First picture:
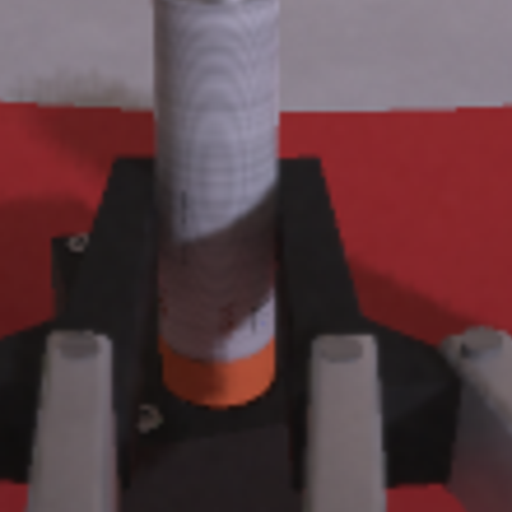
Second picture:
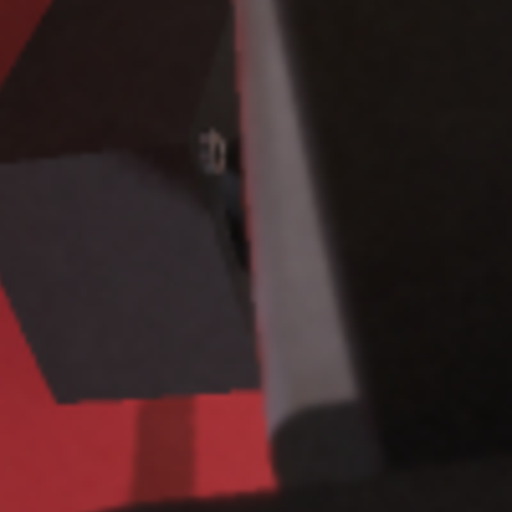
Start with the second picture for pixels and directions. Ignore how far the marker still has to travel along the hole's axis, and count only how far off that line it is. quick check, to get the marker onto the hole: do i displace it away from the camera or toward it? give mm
away from the camera, 4.9 mm

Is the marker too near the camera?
Yes
